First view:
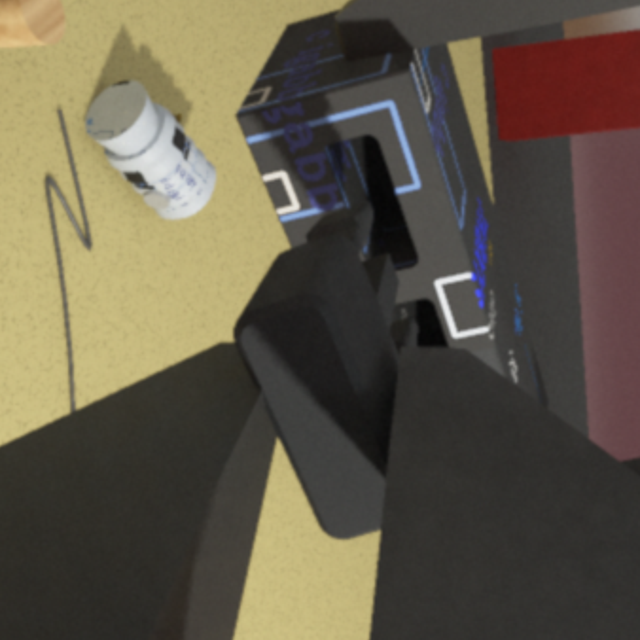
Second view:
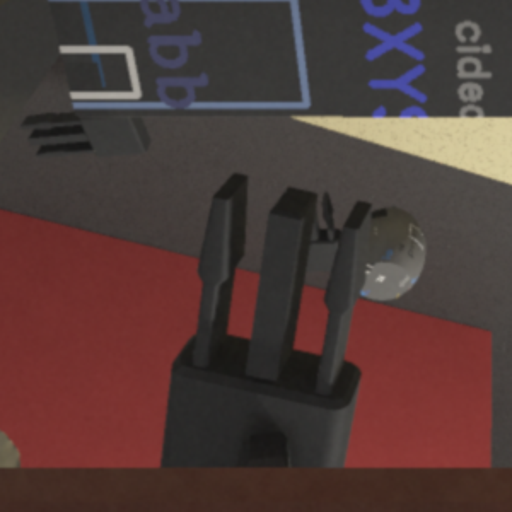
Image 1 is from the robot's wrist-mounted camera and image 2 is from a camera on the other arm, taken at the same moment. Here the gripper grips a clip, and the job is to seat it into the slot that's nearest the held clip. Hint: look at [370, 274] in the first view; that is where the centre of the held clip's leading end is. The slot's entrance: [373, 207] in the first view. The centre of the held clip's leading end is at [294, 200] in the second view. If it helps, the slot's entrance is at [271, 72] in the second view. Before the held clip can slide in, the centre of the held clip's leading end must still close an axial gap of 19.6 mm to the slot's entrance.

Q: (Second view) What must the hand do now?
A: Tilt the clip's rear end 13.6 degrees right, pivoting on its tip. Roll it 3.9 degrees clockwise, as seen from its rear end. Shift the clip 0.7 mm left and 1.7 mm away from the camera. Then guide it straight in.
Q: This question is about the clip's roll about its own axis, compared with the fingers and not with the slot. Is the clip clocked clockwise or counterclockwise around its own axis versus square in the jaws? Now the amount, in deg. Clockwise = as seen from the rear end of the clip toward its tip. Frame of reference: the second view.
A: 21.1 degrees counterclockwise
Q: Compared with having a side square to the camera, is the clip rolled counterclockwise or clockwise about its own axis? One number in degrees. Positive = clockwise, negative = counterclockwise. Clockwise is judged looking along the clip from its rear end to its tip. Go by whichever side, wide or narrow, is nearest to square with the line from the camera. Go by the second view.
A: -14.7
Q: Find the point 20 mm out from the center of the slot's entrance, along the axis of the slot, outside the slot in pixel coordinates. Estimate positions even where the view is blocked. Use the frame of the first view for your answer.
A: [358, 270]
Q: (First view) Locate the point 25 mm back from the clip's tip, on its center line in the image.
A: [352, 333]
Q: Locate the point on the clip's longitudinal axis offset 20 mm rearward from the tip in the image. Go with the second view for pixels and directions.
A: [276, 318]
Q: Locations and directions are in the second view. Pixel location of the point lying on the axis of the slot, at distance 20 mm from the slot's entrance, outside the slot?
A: [289, 196]
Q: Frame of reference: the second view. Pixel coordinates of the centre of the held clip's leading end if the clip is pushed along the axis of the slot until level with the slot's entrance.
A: [277, 77]
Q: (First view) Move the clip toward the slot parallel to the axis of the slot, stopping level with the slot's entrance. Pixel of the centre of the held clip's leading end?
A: [383, 212]
